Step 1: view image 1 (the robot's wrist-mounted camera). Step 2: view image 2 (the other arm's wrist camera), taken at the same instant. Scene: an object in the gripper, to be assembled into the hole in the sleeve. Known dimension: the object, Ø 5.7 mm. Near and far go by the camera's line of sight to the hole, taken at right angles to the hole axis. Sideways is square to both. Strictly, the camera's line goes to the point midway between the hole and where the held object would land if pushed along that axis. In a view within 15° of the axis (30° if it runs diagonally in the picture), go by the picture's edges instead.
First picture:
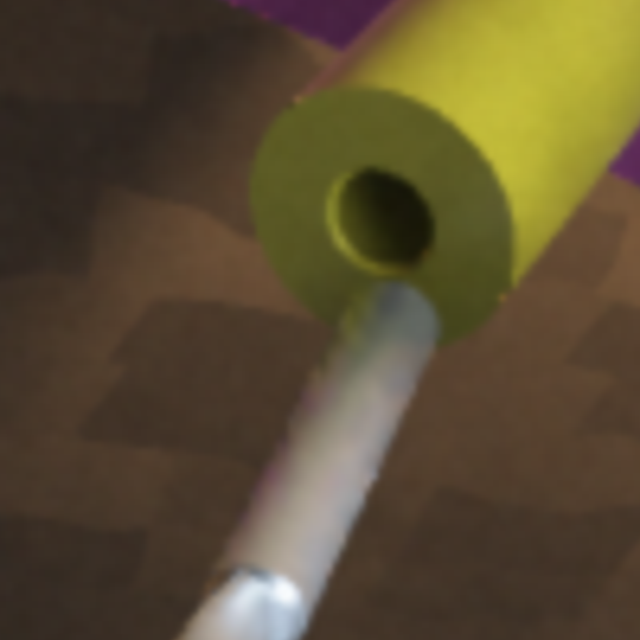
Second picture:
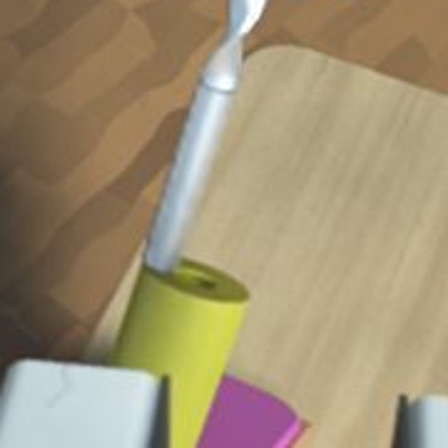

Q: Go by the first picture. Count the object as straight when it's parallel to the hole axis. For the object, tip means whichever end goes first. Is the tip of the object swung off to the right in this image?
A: No.
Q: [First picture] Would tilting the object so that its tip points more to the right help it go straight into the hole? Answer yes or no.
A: yes
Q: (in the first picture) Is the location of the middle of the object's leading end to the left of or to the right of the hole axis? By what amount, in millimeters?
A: Right, 4 mm
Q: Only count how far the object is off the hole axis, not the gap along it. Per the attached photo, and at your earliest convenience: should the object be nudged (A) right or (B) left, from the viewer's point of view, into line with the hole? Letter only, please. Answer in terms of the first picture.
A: B
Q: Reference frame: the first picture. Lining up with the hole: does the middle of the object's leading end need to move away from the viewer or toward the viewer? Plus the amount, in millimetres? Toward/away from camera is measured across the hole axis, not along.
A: Toward, 4 mm
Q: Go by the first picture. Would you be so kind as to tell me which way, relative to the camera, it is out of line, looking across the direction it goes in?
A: Away from the camera
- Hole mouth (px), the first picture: [380, 222]
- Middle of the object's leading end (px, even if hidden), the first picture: [394, 318]
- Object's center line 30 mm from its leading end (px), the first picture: [250, 615]
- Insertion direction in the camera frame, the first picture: [0.45, -0.61, 0.66]
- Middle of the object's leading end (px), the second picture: [158, 264]
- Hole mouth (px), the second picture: [196, 278]
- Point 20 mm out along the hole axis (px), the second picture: [239, 155]
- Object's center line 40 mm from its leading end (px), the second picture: [238, 18]
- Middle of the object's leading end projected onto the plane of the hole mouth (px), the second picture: [157, 267]
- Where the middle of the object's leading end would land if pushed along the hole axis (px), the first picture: [398, 314]
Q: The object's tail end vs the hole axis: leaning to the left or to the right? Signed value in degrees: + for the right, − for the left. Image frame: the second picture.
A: -1
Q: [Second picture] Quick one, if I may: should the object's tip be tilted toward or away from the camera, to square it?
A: Toward
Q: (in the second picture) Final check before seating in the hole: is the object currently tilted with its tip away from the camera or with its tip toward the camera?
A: It is tilted with its tip 9° away from the camera.
